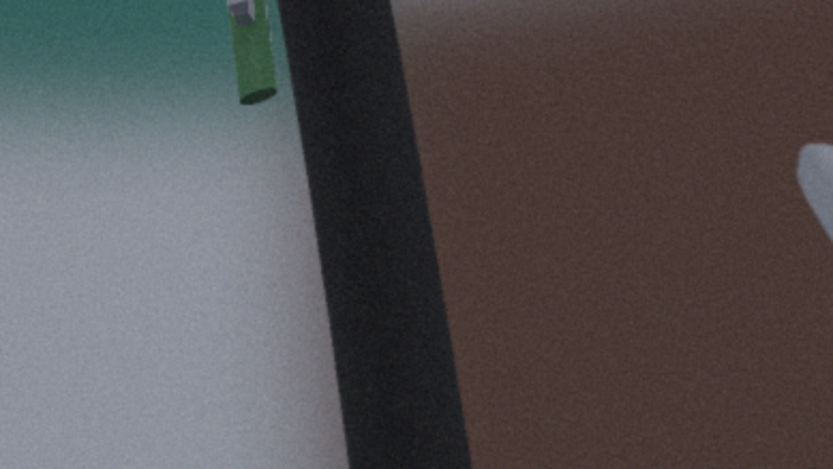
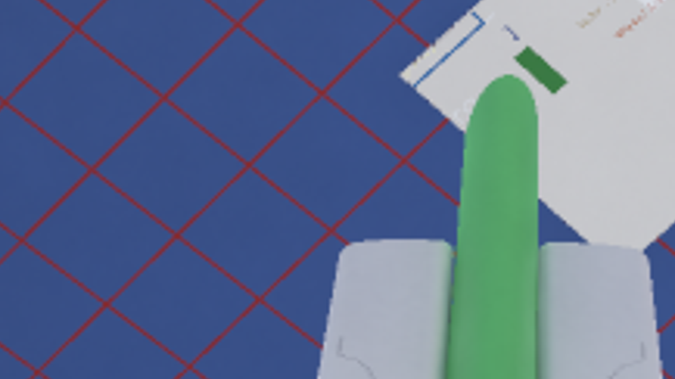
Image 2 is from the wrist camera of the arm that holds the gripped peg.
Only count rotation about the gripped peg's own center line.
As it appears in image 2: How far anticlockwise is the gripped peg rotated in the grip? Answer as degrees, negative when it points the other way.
-6
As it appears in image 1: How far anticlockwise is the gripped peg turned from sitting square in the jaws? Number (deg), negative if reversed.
6
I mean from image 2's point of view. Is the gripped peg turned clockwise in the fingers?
yes
